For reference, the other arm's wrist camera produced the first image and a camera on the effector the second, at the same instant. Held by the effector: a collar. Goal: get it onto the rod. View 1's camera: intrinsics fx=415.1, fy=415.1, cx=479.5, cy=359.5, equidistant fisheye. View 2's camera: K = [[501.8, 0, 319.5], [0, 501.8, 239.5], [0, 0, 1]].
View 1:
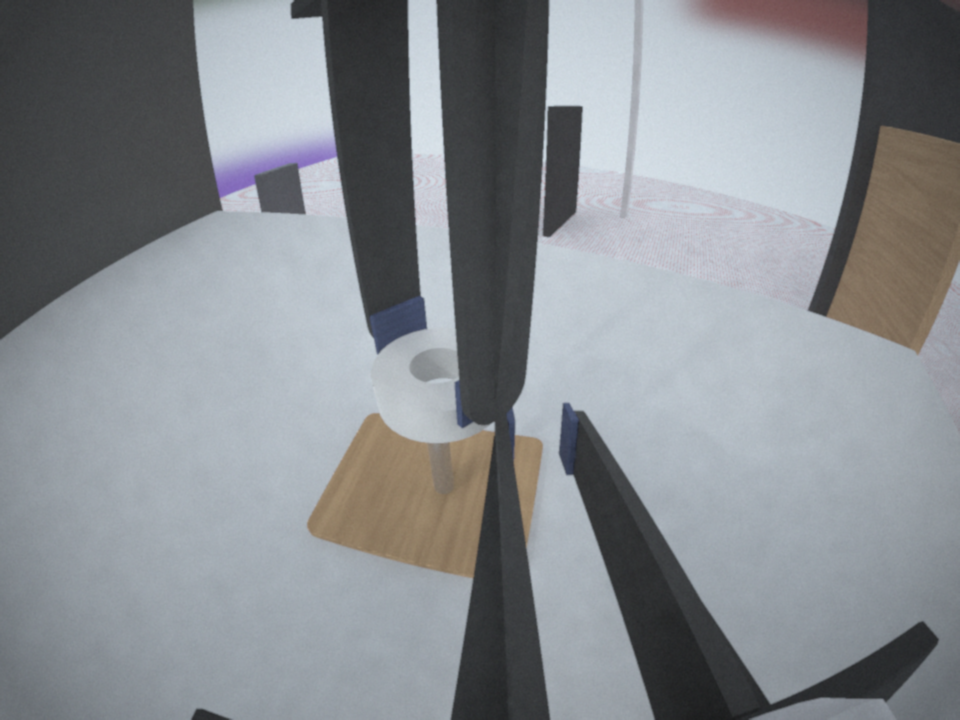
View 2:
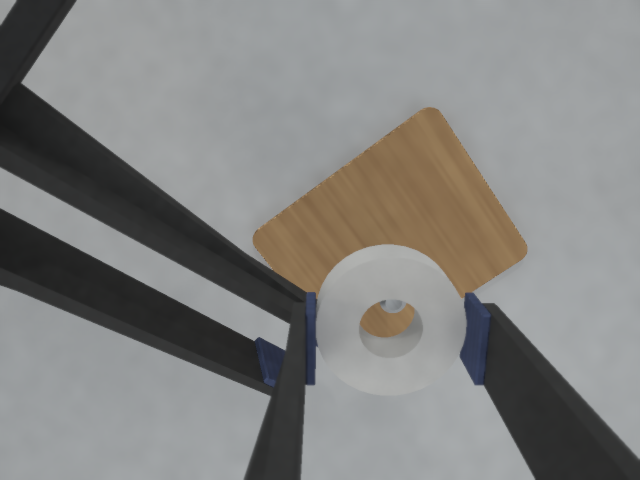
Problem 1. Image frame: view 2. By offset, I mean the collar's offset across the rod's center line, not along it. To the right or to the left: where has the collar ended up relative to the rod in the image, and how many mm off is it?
To the left, 3.0 mm
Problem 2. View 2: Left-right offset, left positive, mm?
3.0 mm
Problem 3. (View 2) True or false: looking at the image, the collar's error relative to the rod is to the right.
False
